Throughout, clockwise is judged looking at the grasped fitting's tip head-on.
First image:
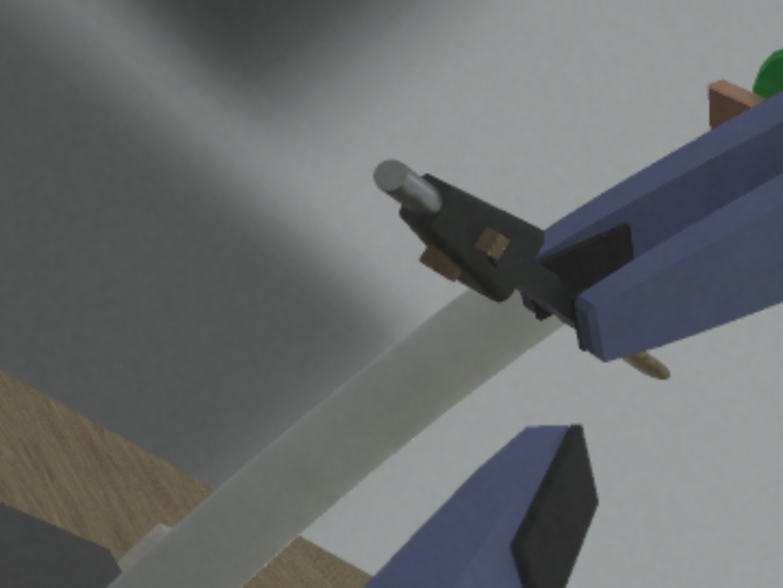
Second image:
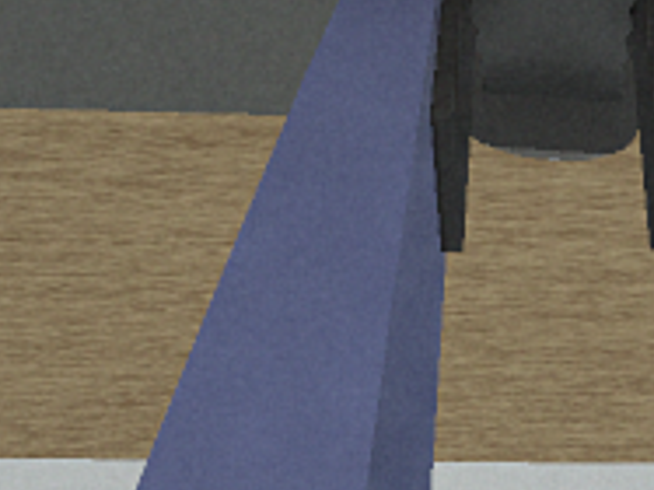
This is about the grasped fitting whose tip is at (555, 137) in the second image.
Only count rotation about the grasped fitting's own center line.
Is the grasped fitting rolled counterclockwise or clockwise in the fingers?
Counterclockwise
